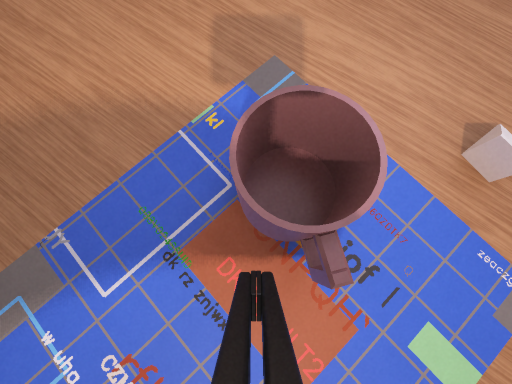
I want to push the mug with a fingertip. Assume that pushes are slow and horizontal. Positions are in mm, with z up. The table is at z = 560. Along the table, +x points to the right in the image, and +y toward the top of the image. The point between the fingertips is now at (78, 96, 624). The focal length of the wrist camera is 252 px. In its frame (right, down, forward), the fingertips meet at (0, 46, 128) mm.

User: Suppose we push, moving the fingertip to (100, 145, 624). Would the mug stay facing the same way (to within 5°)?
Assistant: Yes.
